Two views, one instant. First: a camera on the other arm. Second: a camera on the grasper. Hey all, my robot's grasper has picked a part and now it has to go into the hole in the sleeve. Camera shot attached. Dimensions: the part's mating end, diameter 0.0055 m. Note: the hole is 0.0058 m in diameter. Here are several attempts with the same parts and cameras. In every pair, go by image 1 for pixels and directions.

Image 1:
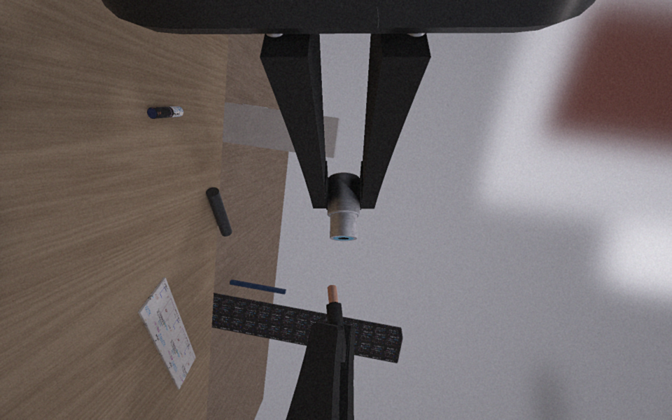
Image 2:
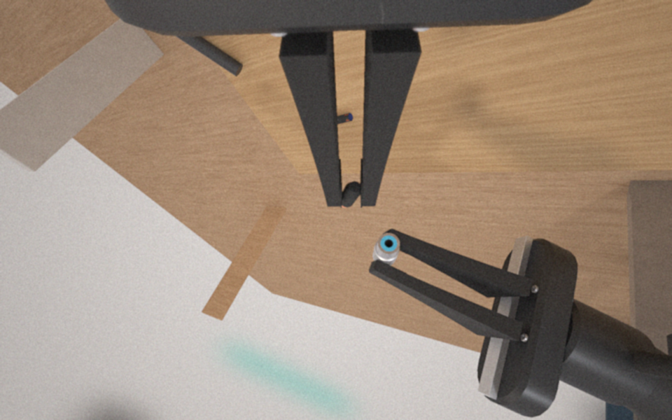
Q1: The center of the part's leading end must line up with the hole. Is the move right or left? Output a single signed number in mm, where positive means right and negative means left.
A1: 6.1

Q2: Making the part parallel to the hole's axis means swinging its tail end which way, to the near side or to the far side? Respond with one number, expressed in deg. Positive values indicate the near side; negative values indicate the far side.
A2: -12

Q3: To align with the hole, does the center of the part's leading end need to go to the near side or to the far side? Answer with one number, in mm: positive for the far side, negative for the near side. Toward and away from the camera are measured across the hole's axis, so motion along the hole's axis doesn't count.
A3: -33.4

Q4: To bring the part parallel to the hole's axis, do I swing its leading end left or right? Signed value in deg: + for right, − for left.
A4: 7
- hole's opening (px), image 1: [343, 238]

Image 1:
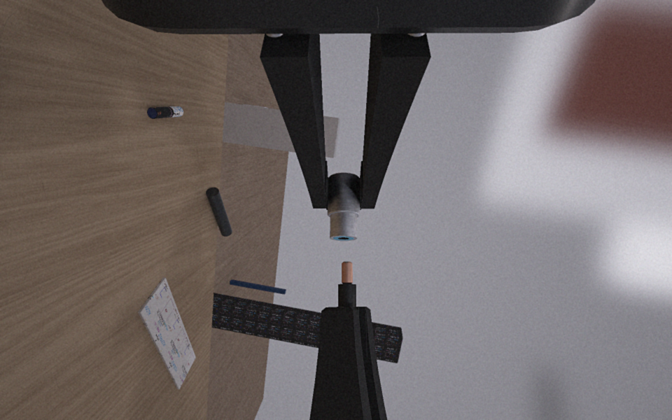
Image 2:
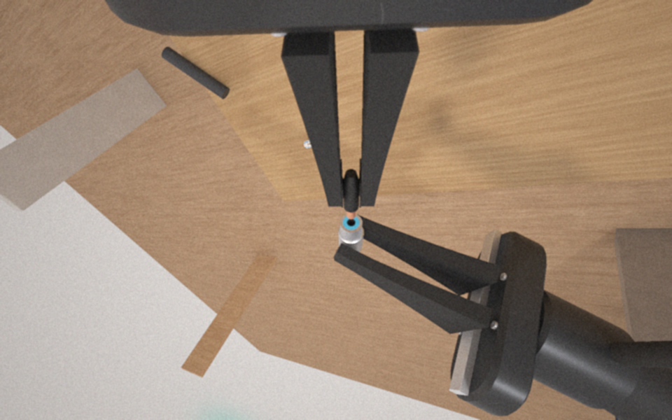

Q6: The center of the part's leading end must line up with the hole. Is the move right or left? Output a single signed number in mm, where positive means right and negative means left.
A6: -1.9

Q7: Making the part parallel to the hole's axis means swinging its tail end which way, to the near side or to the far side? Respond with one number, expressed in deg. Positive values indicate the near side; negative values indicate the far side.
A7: 1

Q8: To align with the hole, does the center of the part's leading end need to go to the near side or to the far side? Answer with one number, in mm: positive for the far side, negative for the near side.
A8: 0.6

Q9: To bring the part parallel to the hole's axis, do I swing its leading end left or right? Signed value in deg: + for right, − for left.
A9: 0
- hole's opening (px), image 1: [343, 238]

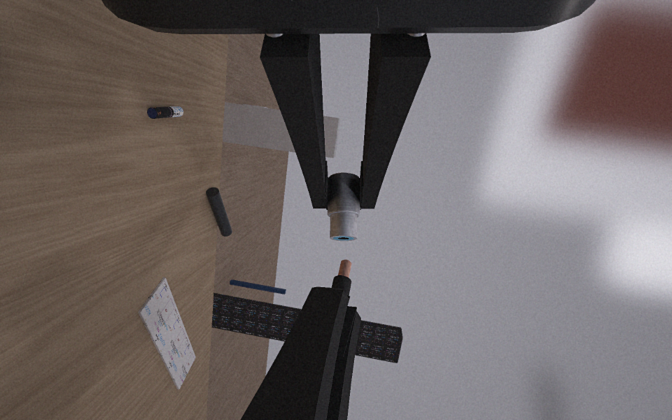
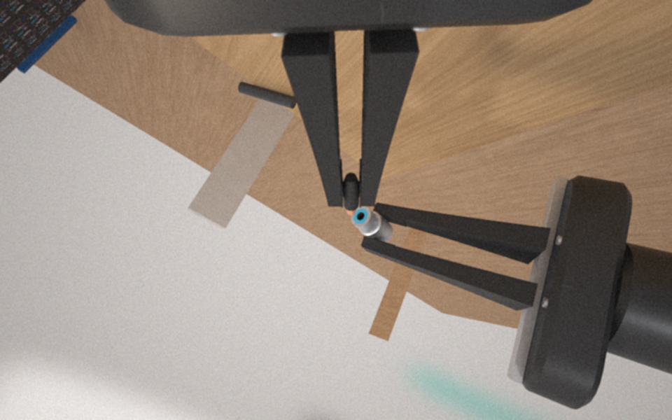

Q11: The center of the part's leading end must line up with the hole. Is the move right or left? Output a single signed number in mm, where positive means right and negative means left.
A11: -1.6

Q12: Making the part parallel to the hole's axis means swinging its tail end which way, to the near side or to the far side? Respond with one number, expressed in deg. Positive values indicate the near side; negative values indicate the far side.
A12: -27

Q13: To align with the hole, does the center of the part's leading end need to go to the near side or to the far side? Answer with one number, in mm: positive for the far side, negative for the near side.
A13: 0.5

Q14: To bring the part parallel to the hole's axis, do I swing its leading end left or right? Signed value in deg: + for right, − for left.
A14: -10
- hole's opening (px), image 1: [343, 238]

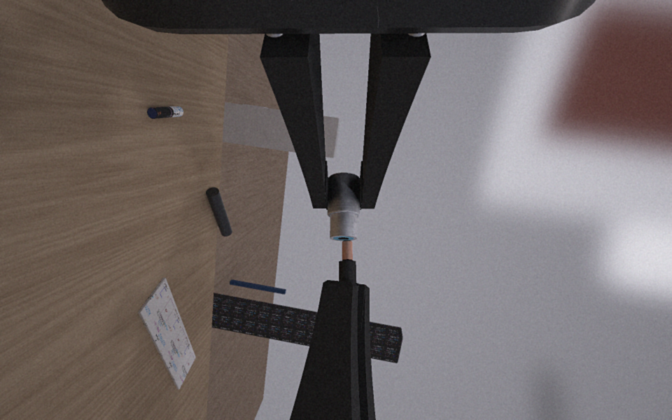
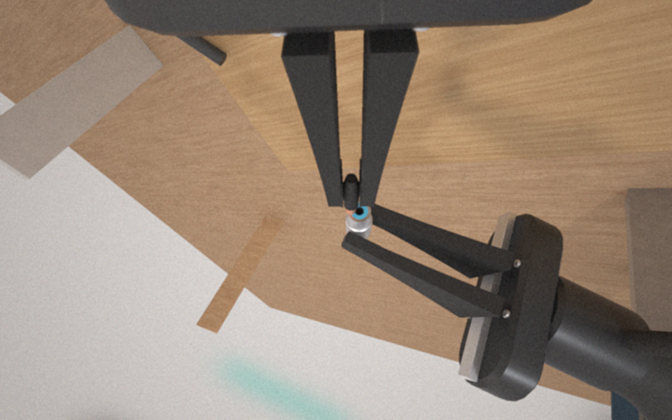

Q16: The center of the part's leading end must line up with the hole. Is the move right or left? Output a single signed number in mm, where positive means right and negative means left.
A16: -1.9

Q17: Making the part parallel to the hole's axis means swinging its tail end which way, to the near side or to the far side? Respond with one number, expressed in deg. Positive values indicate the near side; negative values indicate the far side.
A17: -1

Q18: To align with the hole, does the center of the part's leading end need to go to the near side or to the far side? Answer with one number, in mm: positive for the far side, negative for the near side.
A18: -4.7

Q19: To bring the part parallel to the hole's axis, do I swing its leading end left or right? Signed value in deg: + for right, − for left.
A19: 1
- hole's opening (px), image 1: [343, 238]
